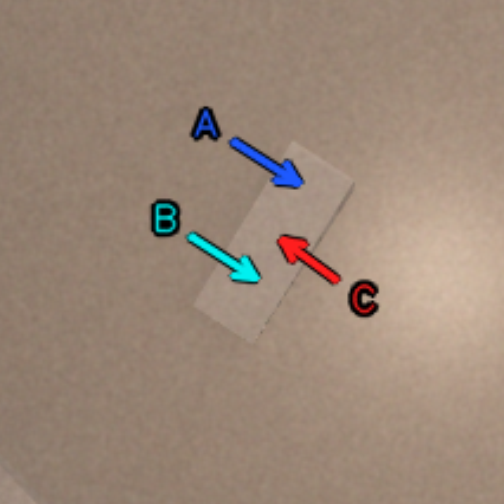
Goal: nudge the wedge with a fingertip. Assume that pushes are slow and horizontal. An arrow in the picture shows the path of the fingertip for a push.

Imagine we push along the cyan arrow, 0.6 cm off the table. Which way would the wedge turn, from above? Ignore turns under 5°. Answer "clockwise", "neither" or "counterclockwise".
counterclockwise
